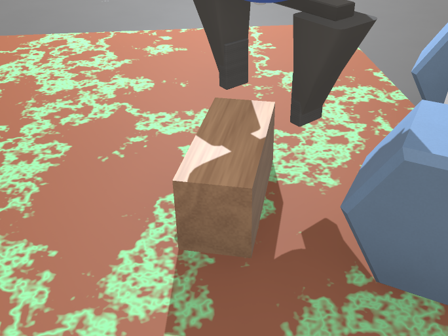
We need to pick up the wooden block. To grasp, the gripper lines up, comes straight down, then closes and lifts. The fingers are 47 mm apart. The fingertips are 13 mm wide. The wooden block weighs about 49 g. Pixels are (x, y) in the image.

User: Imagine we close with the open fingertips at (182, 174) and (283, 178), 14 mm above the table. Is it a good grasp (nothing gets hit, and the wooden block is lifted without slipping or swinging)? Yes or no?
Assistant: Yes
